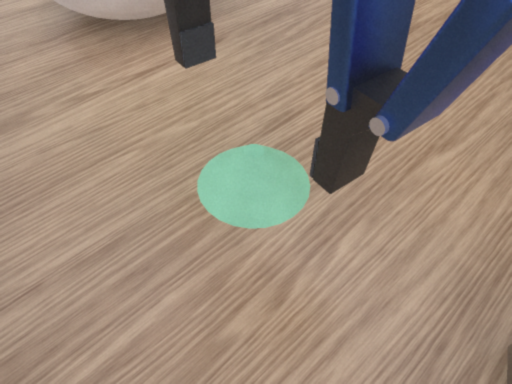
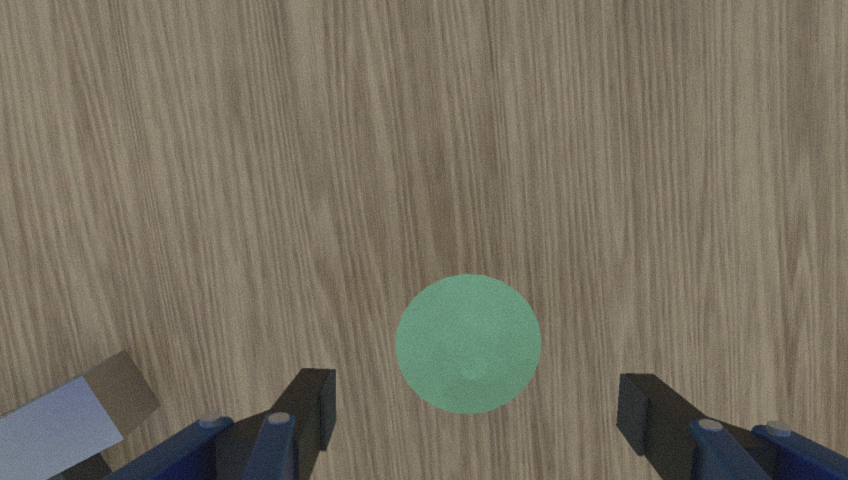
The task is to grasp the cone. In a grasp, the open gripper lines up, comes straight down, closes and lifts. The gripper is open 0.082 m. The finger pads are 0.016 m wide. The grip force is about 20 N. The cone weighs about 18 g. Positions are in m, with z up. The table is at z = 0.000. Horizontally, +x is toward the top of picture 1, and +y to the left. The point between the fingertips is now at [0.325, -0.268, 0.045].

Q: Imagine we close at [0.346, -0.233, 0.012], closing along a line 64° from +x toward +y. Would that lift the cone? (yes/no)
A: no
